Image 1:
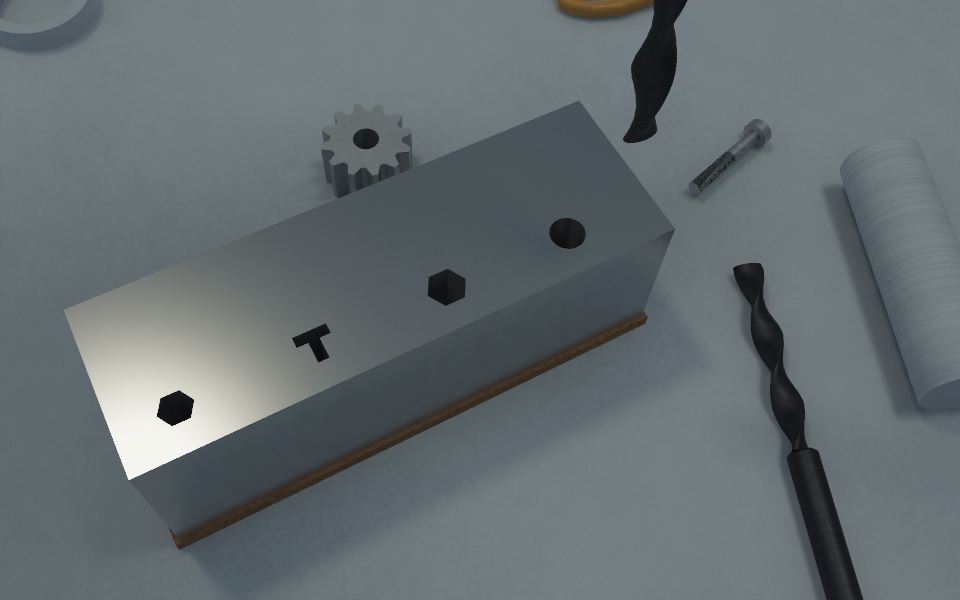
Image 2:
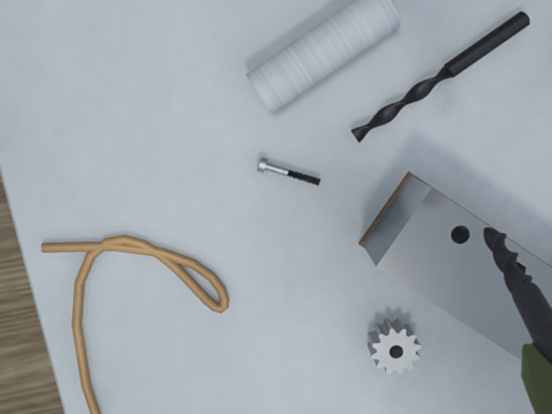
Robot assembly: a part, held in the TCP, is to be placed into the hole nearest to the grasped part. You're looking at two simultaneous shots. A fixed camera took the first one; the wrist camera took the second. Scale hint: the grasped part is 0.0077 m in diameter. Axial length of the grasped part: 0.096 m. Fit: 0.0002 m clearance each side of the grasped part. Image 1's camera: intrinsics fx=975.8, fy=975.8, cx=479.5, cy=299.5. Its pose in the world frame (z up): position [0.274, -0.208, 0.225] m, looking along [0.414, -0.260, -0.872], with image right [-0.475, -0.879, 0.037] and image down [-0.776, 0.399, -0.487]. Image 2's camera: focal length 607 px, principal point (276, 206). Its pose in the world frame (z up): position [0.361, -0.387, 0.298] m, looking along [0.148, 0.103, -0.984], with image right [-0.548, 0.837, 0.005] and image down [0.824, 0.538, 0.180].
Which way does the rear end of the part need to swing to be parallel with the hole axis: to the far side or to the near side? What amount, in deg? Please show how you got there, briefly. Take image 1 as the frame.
Leading end at (640, 134)
20 mm back along its center line: (658, 42)
If it were straight, that would be at (661, 58)
The difference has a component of 16.8 px to the far side
At about 4.39 px/mm, that's 16.8 / 4.39 = 3.8 mm
Its rear end leans asin(3.8 / 20) = 11° that way, so its leading end points to the near side
=> 11 deg to the near side
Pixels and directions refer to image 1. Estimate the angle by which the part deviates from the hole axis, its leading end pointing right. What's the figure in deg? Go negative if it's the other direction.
3
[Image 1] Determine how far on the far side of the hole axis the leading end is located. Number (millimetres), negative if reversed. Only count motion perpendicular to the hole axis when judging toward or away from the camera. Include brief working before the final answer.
Image 1: leading end at (640, 134), hole at (567, 233)
Image 2: leading end at (493, 233), hole at (460, 234)
Let g be the gap along the axis, d the offset away from image 1's camera, and s the offset to the right in image 1
s ≈ 9.4 mm
In image 1 it looks 20.4 mm out along the axis: 0.56 g + 0.83 d - 0.03 s = 20.4
In image 2 it looks 8.7 mm out along the axis: 0.37 g - 0.6 d - 0.71 s = 8.7
Solving: g = 39.1 mm, d = -1.5 mm
=> -1.5
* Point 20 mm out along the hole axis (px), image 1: (578, 179)
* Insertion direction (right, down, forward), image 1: [-0.04, 0.49, 0.87]
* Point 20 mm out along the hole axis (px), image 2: (475, 246)
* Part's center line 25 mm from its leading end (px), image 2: (506, 258)
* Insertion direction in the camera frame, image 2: [-0.01, -0.18, 0.98]
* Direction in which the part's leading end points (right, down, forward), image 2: [0.17, -0.27, 0.95]
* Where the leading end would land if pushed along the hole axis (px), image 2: (459, 212)
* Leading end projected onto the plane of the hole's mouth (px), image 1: (607, 249)
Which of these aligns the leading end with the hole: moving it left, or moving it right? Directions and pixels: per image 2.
Right
